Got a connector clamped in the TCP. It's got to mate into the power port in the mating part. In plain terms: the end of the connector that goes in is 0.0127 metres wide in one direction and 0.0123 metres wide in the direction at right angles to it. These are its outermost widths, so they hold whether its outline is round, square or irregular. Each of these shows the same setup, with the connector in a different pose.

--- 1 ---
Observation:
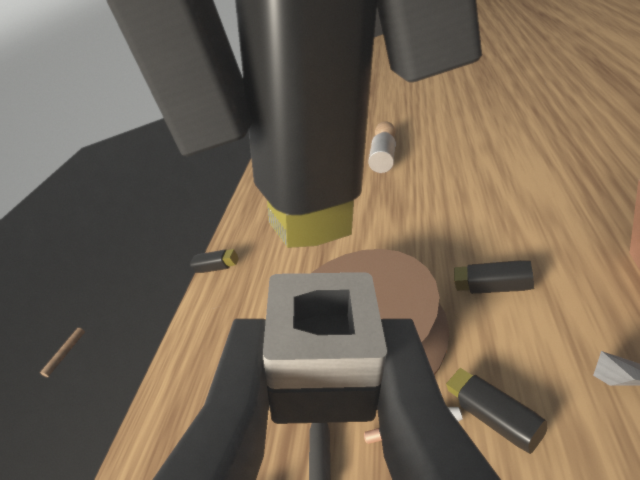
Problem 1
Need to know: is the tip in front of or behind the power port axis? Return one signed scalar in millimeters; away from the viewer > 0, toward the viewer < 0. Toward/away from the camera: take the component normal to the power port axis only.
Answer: 2.8
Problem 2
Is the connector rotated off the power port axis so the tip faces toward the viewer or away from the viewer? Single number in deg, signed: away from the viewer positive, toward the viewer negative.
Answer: 0
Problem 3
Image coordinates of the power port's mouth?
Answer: (322, 311)
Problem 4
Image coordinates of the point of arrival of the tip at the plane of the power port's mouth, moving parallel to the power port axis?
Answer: (308, 301)
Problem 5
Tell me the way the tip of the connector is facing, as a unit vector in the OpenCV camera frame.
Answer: [0.00, 0.79, 0.62]

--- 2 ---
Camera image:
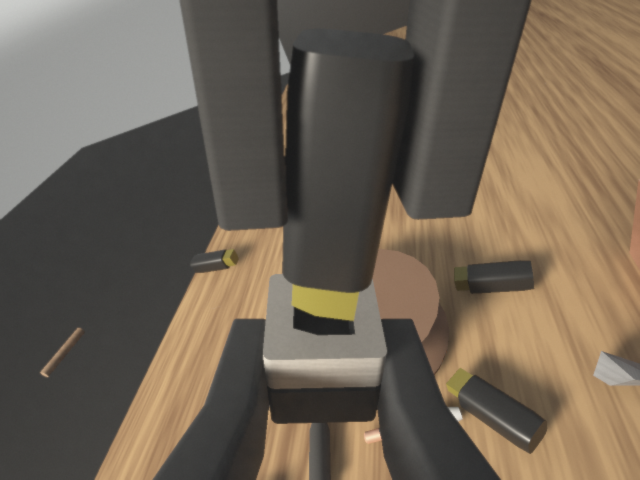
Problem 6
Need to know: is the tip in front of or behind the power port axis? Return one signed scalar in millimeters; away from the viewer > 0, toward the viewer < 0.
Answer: -2.0
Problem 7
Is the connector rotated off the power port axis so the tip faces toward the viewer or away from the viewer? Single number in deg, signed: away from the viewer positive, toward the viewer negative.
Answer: 0
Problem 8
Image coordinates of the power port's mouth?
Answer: (322, 311)
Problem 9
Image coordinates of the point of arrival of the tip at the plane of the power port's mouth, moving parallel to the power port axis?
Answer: (324, 318)
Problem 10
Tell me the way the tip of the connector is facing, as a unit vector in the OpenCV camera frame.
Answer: [-0.07, 0.79, 0.61]

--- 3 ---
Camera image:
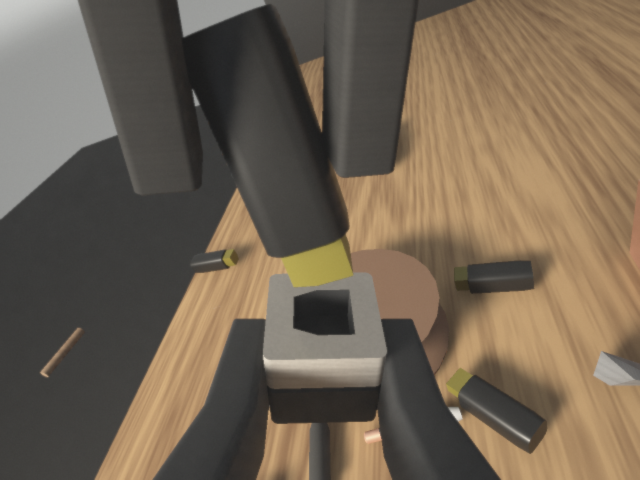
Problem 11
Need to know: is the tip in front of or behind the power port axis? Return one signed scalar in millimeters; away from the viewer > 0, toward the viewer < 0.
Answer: 2.2
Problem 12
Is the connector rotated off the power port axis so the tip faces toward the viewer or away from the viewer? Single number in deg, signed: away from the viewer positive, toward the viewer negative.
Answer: -10
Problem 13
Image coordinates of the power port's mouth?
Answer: (322, 311)
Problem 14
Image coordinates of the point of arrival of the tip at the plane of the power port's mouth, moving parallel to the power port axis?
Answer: (322, 304)
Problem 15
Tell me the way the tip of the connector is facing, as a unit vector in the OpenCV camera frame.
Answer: [0.32, 0.84, 0.43]

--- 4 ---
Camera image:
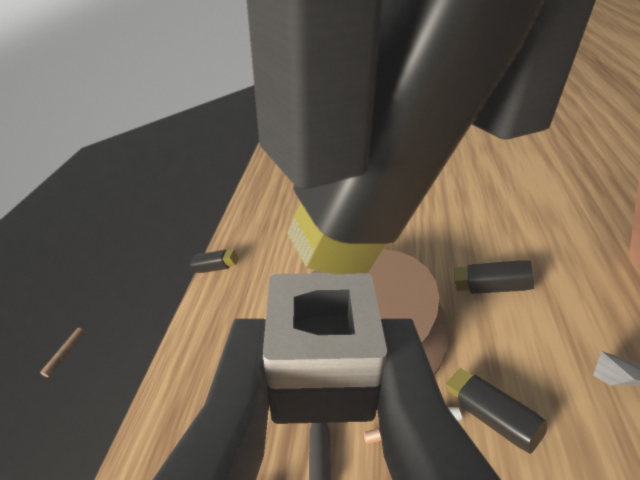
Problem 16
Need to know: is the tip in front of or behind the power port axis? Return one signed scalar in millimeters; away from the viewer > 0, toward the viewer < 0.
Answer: -3.2
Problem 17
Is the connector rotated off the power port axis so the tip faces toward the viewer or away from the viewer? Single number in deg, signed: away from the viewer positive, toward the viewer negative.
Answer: -2
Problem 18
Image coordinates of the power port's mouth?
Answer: (322, 311)
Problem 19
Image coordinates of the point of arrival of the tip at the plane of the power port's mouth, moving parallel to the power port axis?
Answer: (323, 322)
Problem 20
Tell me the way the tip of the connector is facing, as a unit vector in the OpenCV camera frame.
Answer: [-0.37, 0.74, 0.56]

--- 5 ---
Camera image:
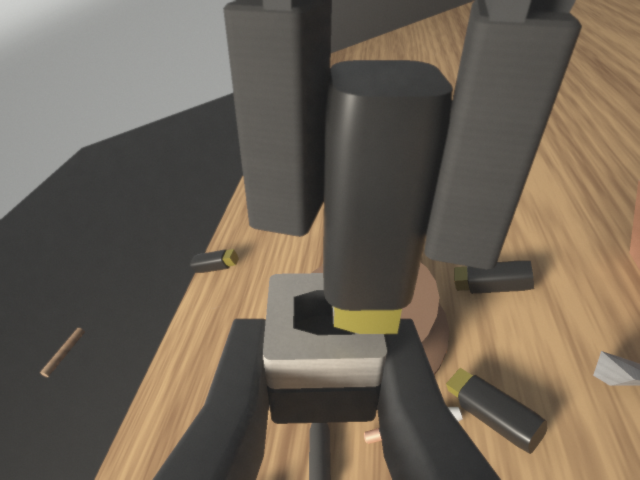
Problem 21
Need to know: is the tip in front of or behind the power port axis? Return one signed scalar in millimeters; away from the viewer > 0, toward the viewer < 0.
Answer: -2.0
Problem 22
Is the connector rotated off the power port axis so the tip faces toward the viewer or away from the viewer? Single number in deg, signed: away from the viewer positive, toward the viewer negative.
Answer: 1
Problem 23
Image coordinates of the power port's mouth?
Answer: (322, 311)
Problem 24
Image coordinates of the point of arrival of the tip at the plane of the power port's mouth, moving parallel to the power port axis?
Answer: (361, 321)
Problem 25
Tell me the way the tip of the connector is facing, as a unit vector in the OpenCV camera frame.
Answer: [0.00, 0.78, 0.63]
